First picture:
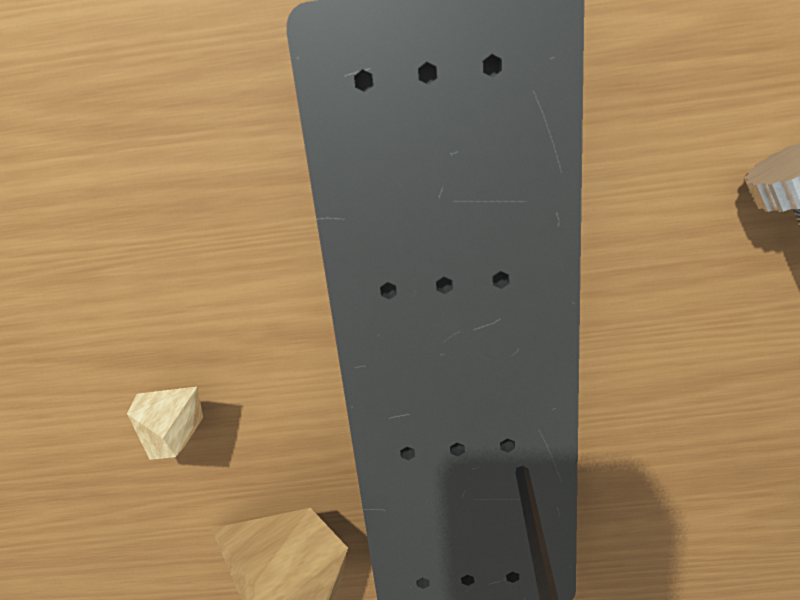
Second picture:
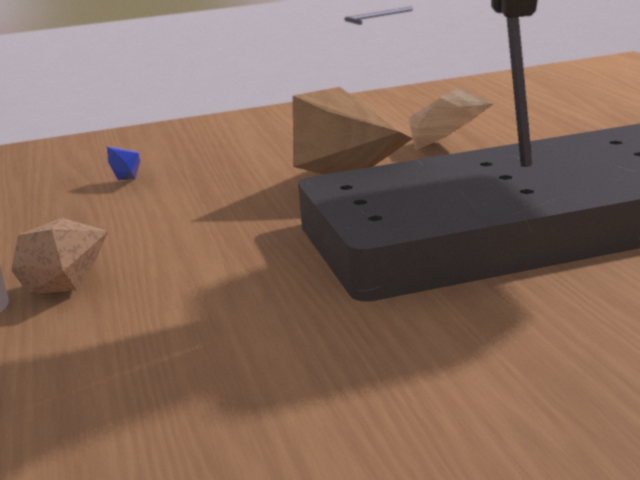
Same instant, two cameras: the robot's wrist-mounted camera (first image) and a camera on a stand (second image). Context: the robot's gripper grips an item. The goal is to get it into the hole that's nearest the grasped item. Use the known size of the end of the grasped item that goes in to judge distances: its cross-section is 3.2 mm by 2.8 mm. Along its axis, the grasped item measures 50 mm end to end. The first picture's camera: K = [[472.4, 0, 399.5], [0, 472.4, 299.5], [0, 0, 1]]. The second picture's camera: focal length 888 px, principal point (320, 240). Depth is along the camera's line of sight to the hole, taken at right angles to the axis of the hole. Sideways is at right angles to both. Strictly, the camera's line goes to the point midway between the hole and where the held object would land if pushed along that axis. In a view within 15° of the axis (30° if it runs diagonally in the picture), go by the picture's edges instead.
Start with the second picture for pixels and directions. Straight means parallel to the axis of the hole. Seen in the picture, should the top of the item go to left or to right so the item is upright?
right
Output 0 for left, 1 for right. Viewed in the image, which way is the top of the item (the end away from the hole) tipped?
0
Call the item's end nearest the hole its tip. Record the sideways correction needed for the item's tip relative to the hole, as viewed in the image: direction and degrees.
Left, 6.3°
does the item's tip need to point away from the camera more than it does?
yes
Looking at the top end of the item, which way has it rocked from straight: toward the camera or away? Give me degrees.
Away from the camera, 1.6°
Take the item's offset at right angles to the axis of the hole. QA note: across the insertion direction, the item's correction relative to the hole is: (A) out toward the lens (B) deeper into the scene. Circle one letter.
B
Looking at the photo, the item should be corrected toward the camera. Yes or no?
No
